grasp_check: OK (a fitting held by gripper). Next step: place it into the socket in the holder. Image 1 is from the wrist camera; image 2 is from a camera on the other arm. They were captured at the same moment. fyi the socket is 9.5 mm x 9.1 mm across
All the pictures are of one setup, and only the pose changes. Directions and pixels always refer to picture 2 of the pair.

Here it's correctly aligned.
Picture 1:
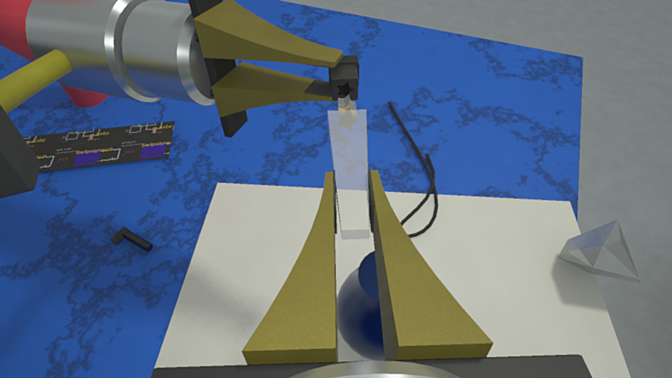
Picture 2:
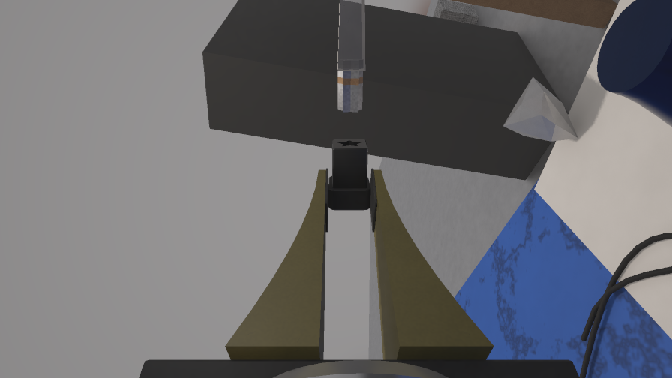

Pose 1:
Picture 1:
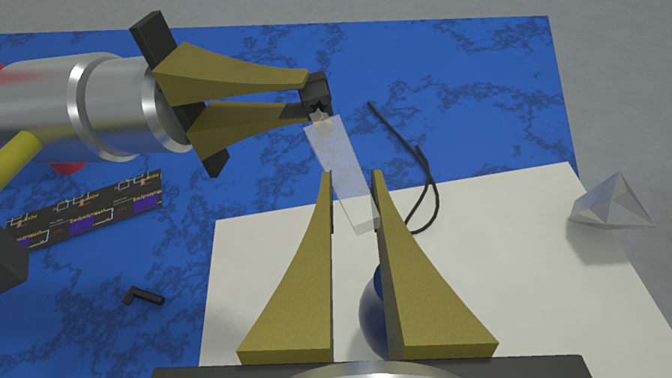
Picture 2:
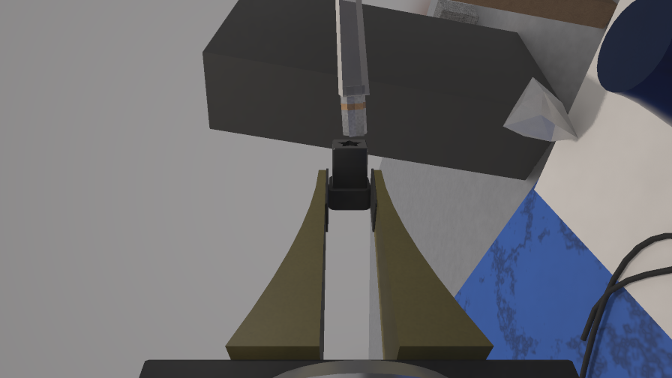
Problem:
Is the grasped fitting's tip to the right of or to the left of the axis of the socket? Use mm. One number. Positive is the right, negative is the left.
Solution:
2
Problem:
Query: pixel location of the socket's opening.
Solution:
[349, 143]
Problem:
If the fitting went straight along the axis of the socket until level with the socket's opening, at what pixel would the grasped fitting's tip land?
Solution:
[355, 144]
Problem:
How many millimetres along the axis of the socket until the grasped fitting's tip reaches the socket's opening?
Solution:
4 mm

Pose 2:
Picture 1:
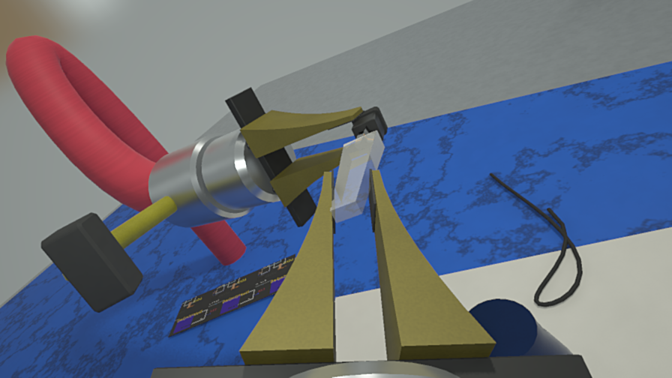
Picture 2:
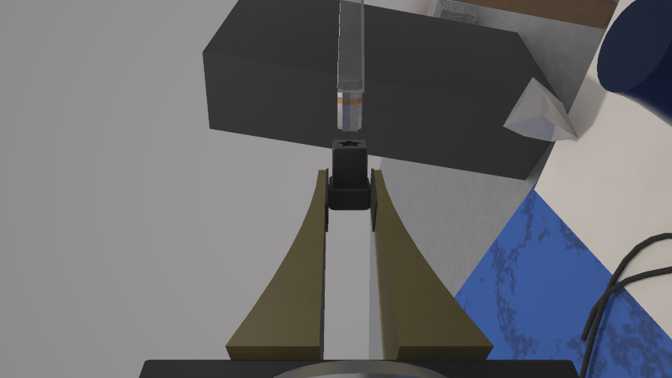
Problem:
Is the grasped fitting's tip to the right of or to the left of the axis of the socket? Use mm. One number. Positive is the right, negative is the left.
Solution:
0
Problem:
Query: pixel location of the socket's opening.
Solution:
[349, 143]
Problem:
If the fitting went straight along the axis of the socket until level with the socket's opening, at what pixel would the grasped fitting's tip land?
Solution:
[349, 143]
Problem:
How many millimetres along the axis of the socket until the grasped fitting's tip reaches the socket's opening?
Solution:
5 mm

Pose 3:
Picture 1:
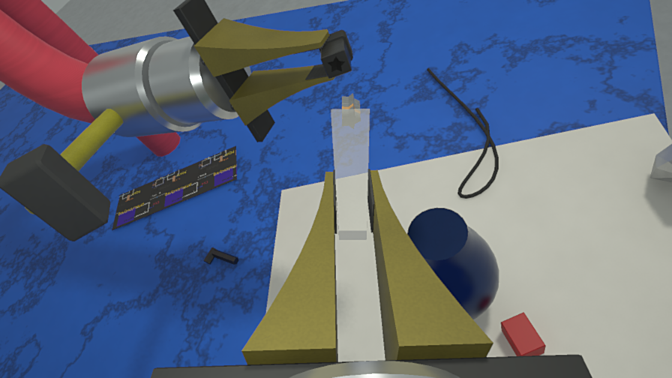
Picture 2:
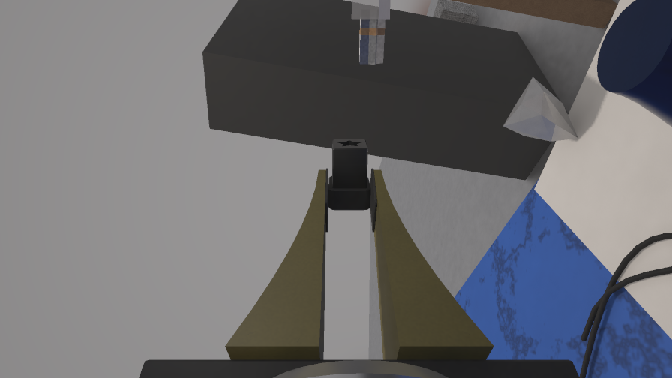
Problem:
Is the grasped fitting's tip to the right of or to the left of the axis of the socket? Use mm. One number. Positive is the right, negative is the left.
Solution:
7
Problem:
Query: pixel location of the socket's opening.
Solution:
[349, 143]
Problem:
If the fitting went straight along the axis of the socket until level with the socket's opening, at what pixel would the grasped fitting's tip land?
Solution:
[367, 141]
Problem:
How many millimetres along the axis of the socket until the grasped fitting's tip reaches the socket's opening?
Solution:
29 mm

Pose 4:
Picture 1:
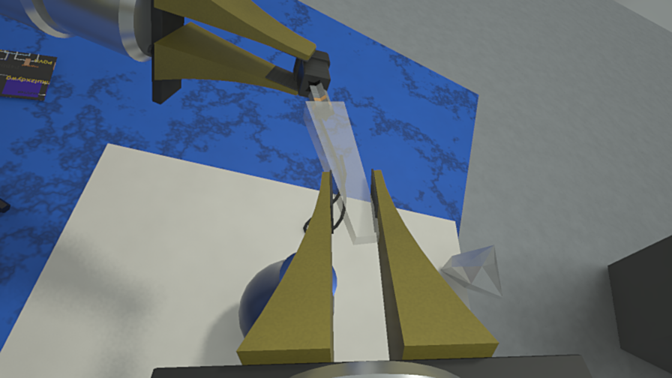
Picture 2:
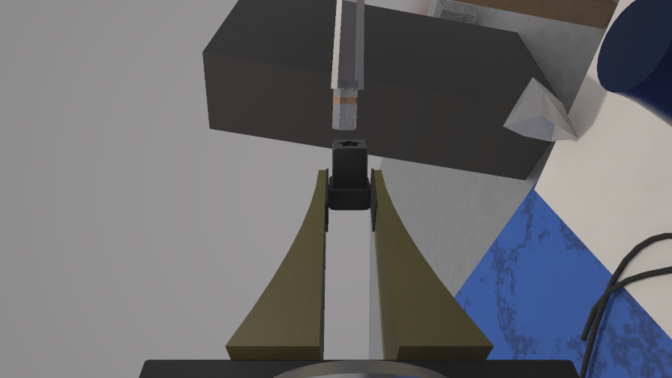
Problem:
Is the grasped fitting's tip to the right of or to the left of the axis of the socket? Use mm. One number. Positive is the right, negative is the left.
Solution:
-2
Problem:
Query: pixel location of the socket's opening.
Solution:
[349, 143]
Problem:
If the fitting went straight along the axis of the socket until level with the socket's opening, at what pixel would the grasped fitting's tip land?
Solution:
[344, 143]
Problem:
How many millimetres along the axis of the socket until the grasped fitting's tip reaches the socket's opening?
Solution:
5 mm

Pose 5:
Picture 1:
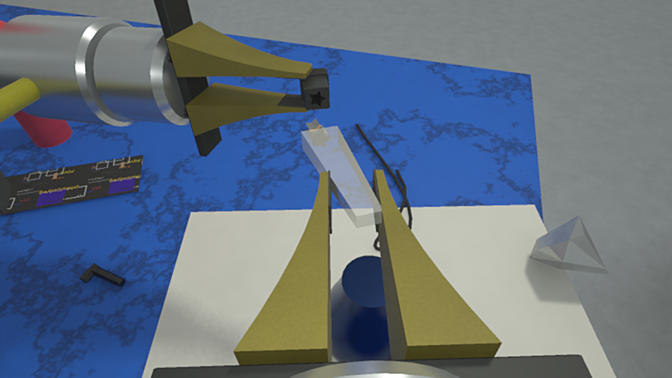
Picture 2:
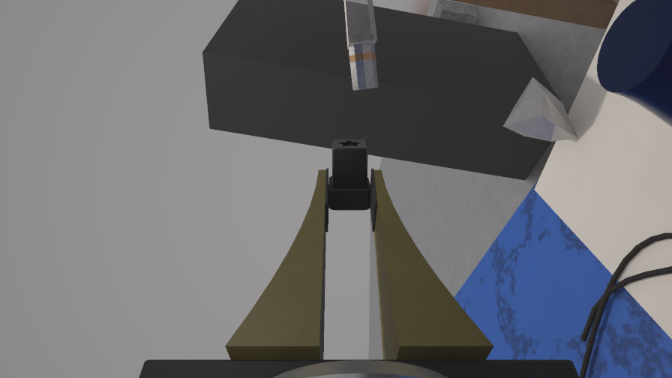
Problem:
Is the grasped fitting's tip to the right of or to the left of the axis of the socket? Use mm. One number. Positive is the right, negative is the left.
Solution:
5
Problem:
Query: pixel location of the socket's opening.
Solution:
[349, 143]
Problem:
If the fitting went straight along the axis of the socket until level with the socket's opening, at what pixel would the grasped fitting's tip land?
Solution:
[364, 146]
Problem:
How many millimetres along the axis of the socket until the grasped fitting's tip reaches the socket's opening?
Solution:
21 mm
